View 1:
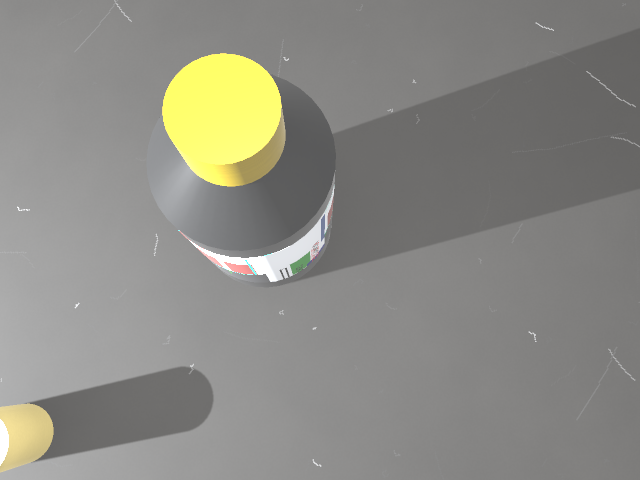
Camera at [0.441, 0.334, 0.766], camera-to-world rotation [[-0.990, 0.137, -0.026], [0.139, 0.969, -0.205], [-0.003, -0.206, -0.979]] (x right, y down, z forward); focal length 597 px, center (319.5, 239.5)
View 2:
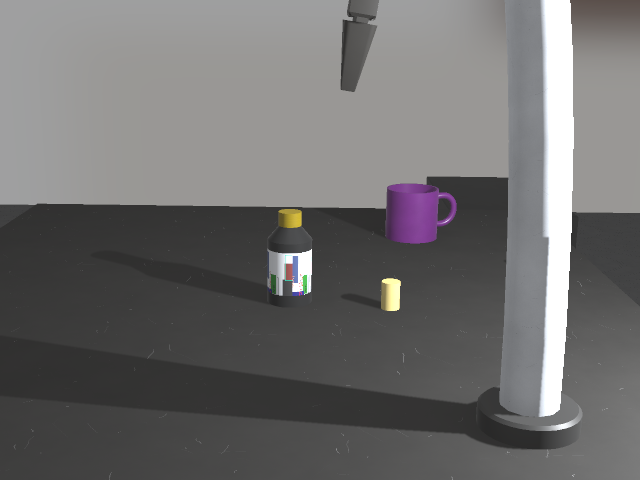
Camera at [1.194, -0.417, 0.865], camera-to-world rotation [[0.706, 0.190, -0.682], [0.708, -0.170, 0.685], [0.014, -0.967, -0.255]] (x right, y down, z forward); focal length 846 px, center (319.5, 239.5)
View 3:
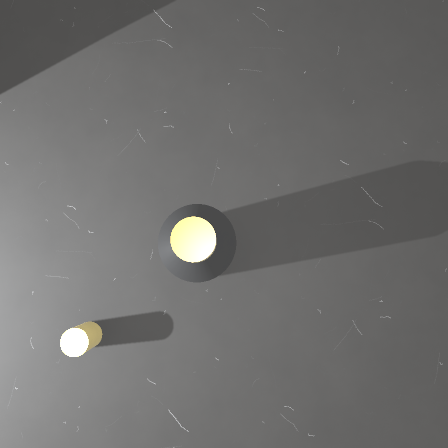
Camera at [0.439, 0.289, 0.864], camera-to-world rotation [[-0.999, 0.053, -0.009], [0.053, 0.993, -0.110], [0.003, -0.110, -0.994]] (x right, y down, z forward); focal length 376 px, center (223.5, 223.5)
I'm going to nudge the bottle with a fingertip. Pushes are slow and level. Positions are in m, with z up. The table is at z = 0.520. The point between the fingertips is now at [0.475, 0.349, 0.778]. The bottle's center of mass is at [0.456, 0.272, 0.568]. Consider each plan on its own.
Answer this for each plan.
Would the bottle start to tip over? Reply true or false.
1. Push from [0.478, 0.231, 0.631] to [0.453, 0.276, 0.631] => true
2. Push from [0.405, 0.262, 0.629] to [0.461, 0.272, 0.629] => true
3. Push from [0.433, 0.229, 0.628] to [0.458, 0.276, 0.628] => true
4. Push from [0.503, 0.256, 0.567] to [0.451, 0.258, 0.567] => false
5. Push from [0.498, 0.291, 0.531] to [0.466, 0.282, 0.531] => false
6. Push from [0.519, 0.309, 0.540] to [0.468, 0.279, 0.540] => false
